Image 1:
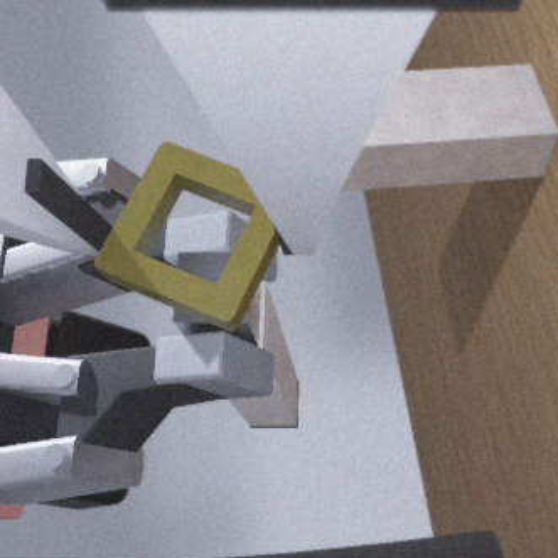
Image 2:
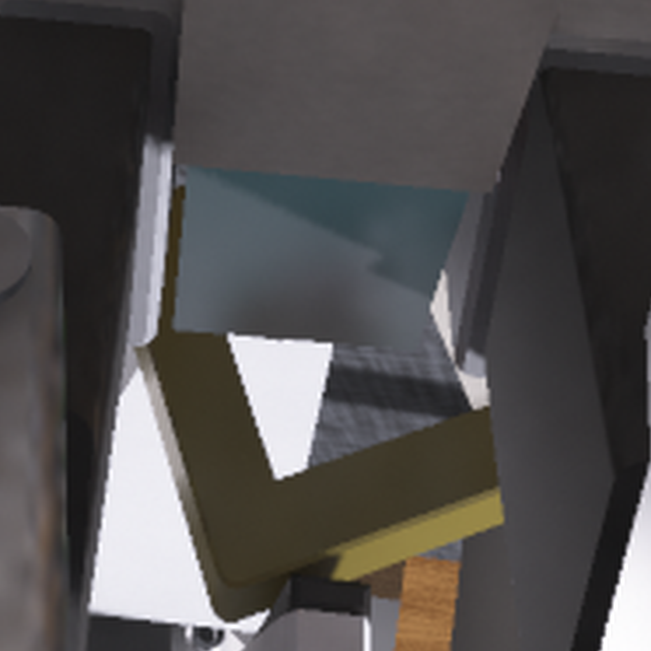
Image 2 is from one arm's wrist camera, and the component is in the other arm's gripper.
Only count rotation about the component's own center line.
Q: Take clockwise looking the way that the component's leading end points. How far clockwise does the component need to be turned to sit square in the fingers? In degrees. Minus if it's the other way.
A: -23

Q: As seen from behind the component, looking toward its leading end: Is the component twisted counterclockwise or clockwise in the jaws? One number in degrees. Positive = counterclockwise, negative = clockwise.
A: -23

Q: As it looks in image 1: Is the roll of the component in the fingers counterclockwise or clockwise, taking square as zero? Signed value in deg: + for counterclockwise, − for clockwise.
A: -23

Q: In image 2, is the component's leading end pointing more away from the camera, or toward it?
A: toward

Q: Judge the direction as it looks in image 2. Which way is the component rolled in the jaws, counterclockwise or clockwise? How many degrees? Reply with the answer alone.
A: 23° counterclockwise
